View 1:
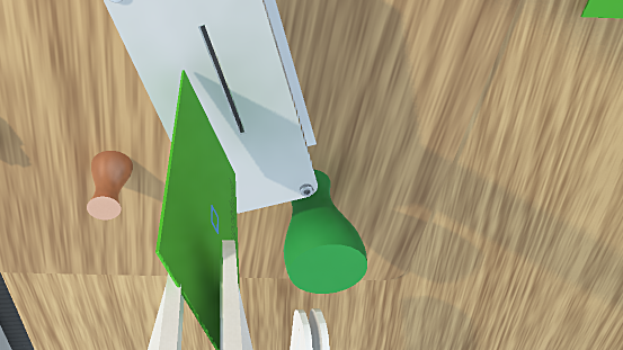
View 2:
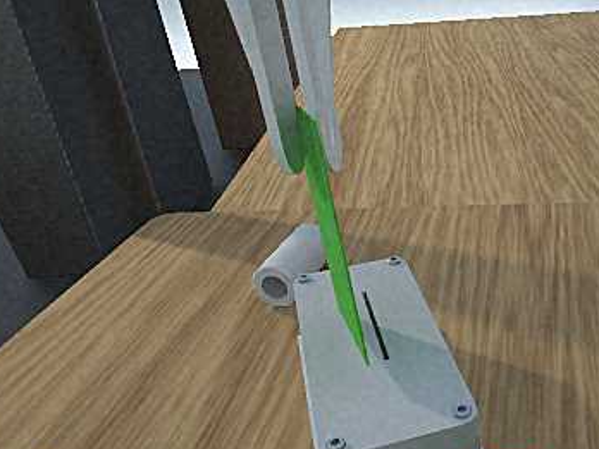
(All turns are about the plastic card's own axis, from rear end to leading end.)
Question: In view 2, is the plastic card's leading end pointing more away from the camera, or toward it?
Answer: Away
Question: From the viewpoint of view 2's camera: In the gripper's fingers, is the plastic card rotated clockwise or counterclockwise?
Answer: Counterclockwise
